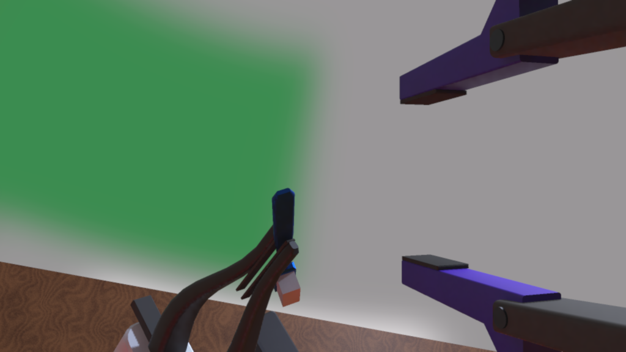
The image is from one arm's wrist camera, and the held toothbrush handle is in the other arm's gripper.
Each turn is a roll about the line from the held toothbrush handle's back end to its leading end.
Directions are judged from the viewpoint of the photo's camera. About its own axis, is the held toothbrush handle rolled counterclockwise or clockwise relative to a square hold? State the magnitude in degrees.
Clockwise, 12 degrees
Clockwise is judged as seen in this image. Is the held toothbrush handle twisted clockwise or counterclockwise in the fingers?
Clockwise
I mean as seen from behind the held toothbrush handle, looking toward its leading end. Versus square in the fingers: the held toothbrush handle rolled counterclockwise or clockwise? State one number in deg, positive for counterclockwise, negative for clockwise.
12
